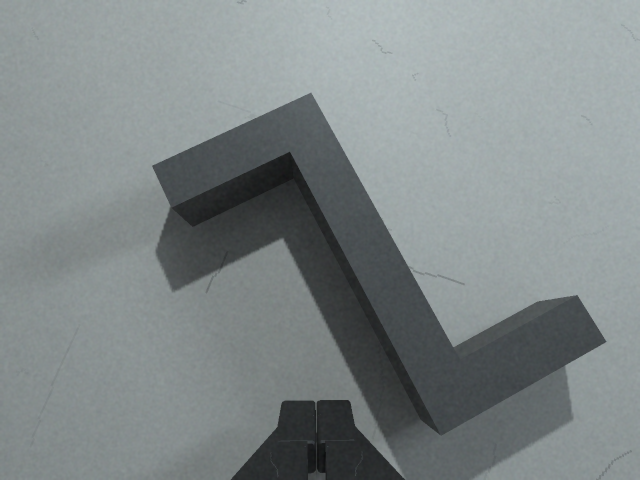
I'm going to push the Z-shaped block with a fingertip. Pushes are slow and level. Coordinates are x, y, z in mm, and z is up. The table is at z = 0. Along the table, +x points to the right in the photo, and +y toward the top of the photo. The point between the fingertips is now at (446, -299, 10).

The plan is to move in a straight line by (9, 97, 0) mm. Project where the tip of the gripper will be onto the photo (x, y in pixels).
(341, 114)

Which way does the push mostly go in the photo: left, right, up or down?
up

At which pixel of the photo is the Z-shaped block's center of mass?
(366, 257)

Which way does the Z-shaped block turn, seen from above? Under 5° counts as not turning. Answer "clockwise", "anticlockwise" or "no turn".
clockwise

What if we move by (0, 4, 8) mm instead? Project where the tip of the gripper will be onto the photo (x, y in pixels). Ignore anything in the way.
(316, 402)
